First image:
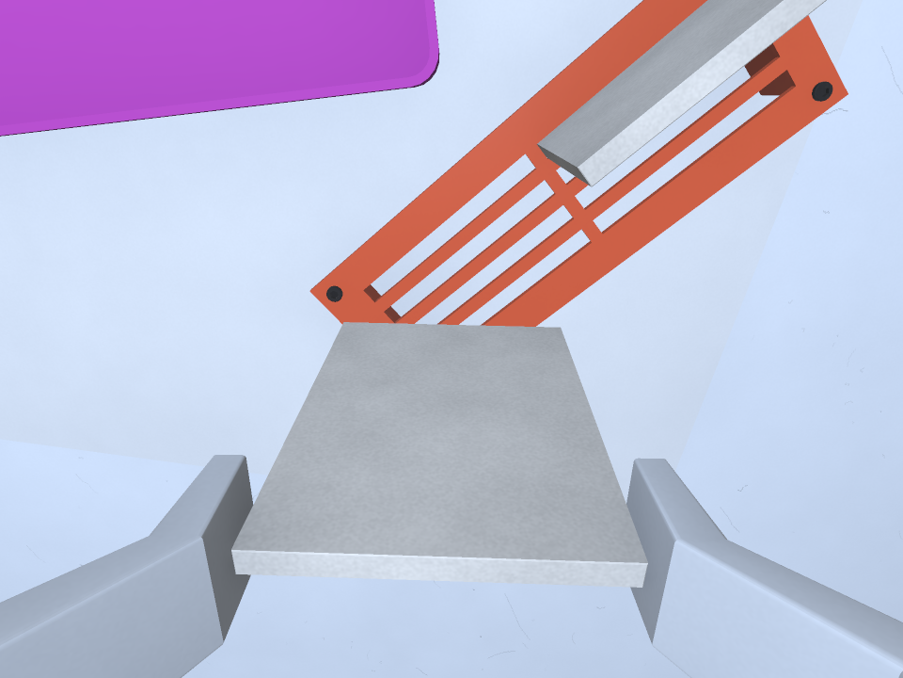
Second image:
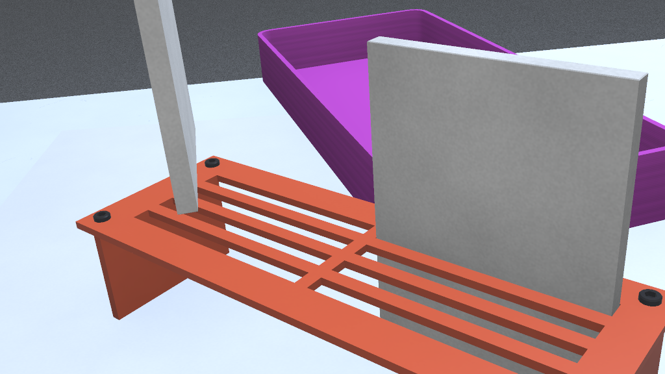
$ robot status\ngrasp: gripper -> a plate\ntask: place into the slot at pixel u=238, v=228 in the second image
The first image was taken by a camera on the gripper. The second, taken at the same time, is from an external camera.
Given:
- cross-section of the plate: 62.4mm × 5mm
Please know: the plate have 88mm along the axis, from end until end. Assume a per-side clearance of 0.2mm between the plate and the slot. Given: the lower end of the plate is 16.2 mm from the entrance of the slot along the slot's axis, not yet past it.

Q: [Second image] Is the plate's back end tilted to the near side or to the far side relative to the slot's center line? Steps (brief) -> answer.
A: Leading end at [187, 166]
30 mm back along its center line: [167, 60]
If it were straight, that would be at [170, 61]
The difference has a component of 1.1 px to the far side
At about 1.03 px/mm, that's 1.1 / 1.03 = 1.1 mm
Its back end leans asin(1.1 / 30) = 2° that way, so its leading end points to the near side
=> Far side

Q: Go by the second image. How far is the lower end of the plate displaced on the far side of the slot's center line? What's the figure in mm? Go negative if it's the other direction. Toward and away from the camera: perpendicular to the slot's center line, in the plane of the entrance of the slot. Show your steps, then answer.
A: The second image: leading end at [187, 166], slot at [238, 228]
The first image: leading end at [451, 332], slot at [485, 278]
Let g be the gap along the axis, d the offset away from the second image's camera, and s the offset to the right in the second image
s ≈ -11.1 mm
In the second image it looks 19.1 mm out along the axis: 0.88 g + 0.48 d + 0.01 s = 19.1
In the first image it looks -12.8 mm across the axis (right is positive): -0.98 d + 0.21 s = -12.8
Solving: g = 16.0 mm, d = 10.7 mm
=> 10.7

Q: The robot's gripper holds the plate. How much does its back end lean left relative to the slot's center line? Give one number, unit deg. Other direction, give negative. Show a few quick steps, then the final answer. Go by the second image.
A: Leading end at [187, 166]
30 mm back along its center line: [167, 60]
If it were straight, that would be at [170, 61]
The difference has a component of 2.7 px left
At about 3.9 px/mm, that's 2.7 / 3.9 = 0.7 mm
Its back end leans asin(0.7 / 30) = 1° that way, so its leading end points right
=> 1

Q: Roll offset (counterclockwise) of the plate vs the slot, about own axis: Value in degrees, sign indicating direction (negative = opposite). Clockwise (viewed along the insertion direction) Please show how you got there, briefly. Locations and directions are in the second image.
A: Across its leading end, its midline runs from [178, 167] to [196, 164]
Matched to the slot, that would run from [180, 169] to [194, 162]
So it's rolled about 41° clockwise
=> -41

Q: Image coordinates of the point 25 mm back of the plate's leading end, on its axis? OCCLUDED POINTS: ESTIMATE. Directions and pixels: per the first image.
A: [449, 372]

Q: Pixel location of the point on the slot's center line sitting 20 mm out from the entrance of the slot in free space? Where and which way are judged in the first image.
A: [489, 299]

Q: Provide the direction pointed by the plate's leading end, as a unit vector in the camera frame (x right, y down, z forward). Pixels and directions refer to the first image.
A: [0.03, -0.42, 0.91]

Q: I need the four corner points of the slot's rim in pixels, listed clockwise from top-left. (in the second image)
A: [158, 204], [172, 197], [332, 255], [319, 265]

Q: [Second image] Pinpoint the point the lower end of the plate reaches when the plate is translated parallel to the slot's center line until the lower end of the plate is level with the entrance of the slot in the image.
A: [196, 217]

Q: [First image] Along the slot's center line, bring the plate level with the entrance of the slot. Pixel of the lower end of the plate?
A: [451, 312]

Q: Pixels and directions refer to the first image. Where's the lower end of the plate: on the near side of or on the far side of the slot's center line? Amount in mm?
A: Far side, 9.9 mm

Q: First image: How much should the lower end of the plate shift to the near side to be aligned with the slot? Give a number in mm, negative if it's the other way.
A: 9.9

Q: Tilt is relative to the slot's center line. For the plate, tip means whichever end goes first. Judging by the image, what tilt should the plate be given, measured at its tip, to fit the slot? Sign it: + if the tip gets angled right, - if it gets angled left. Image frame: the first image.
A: -2°

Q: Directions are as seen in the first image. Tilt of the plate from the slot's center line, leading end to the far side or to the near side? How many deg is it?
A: Near side, 1 degree

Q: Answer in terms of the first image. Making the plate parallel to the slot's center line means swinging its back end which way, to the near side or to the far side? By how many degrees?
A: Near side, 1 degree
